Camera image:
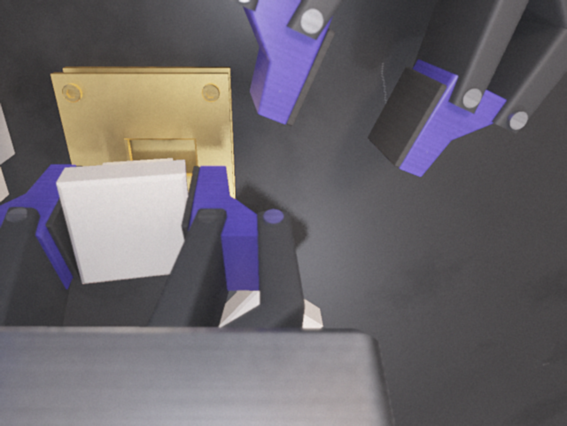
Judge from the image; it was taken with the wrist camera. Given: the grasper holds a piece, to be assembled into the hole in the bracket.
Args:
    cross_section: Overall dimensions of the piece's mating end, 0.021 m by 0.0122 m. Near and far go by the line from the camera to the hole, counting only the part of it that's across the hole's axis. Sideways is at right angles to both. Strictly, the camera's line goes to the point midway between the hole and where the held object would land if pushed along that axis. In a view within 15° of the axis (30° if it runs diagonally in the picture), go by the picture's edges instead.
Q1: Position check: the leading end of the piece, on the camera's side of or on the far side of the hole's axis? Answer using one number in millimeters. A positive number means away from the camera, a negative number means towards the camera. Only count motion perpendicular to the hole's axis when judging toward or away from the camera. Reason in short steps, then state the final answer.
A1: Tip at (141, 177), hole at (162, 159)
Gap along the axis ≈ 8.4 mm
Pushed straight in, it lands at (147, 167)
Its miss has a component of 14.4 px away from the camera
Scale that way ≈ 2.67 px/mm
Offset = 14.4 / 2.67 = 5.4 mm
So: 5.4
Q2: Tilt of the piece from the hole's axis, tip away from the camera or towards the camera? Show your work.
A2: If it were straight, the piece would be seen about 29° from end-on
It's seen about 24° from end-on
Its back end leans 29 - 24 = 5° towards the camera, so its tip points away from the camera
So: away
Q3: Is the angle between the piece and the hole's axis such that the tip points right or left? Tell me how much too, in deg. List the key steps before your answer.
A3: Tip at (141, 177)
30 mm back along its center line: (132, 224)
If it were straight, that would be at (113, 226)
The difference has a component of 16.0 px right
At about 4.02 px/mm, that's 16.0 / 4.02 = 4.0 mm
Its back end leans asin(4.0 / 30) = 8° that way, so its tip points left
So: left, 8°
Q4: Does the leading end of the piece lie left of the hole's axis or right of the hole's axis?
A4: left
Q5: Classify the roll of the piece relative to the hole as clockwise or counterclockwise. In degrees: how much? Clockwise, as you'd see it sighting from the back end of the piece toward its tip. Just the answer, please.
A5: 0°
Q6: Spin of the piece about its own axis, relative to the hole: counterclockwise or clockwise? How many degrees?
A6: 0°
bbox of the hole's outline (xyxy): [126, 140, 197, 177]
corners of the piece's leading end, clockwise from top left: (105, 163), (171, 159), (175, 191), (111, 196)
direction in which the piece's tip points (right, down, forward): [-0.19, -0.47, 0.86]
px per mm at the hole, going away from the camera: 2.7
